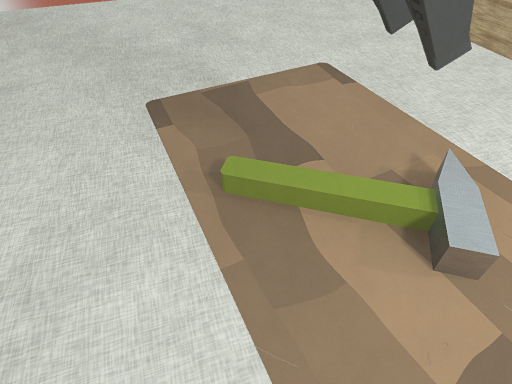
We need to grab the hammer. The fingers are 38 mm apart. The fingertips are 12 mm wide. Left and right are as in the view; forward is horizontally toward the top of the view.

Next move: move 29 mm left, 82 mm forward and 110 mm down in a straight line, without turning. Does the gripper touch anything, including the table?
No.
